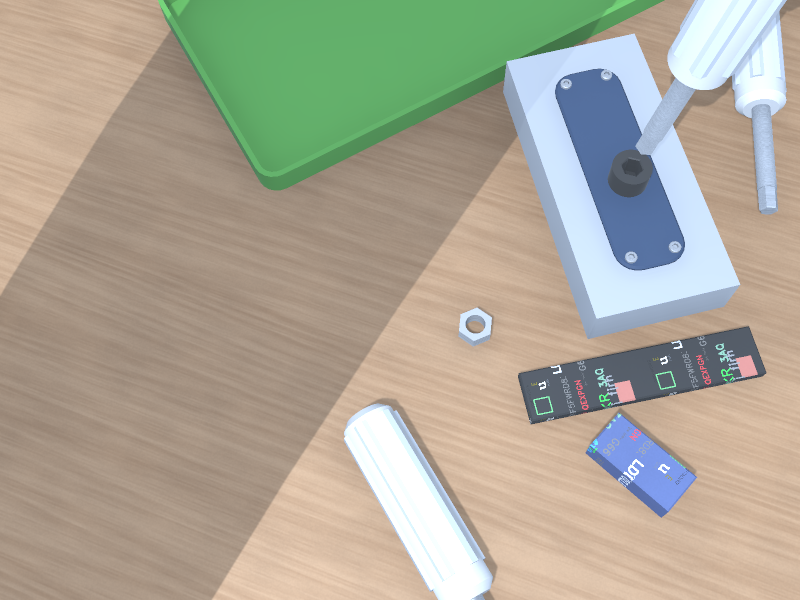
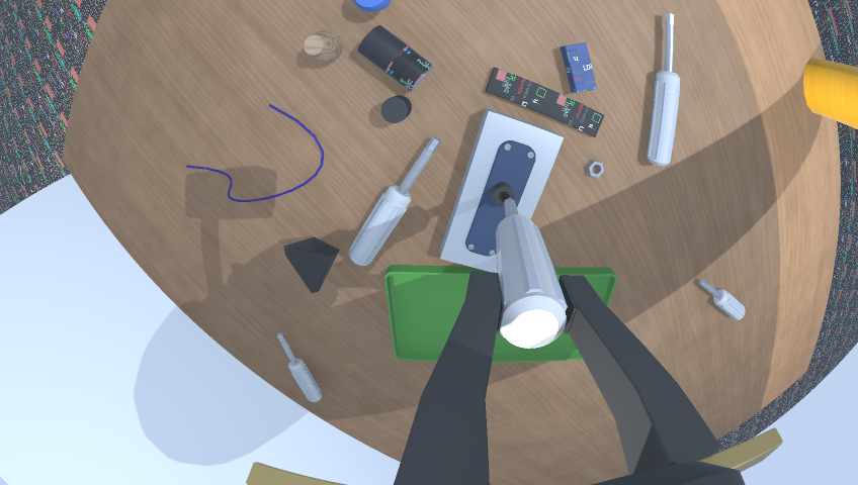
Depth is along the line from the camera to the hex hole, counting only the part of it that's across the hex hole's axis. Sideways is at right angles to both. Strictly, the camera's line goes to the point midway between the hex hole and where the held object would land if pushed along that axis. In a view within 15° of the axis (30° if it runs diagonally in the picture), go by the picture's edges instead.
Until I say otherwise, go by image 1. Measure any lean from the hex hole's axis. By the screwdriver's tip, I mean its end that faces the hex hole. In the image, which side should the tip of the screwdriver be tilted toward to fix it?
Right
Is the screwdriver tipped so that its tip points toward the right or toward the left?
Its tip points toward the left.
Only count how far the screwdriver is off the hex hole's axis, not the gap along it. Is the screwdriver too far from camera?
No
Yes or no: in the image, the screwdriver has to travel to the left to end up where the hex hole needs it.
Yes
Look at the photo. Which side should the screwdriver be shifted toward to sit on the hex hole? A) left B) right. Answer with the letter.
A
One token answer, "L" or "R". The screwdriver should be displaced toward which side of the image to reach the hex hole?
L
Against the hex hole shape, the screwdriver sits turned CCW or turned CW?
CCW
